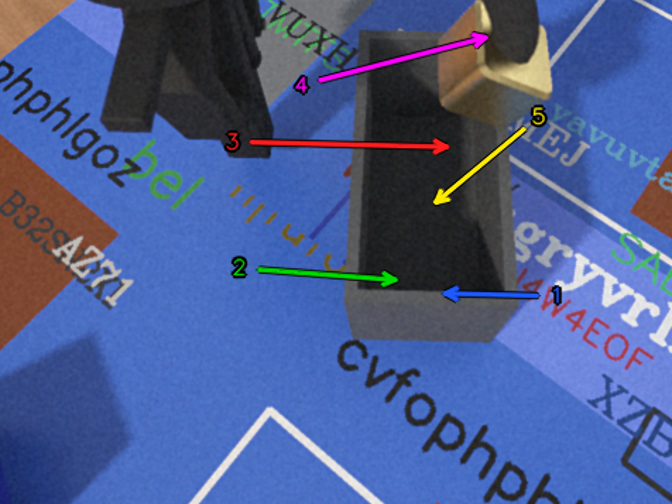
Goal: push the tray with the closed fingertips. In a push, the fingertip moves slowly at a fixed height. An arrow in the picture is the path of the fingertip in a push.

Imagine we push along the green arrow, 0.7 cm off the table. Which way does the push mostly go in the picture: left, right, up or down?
right

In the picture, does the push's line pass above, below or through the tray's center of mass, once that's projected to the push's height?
Below it

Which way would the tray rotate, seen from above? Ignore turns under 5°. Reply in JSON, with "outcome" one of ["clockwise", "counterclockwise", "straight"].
{"outcome": "counterclockwise"}
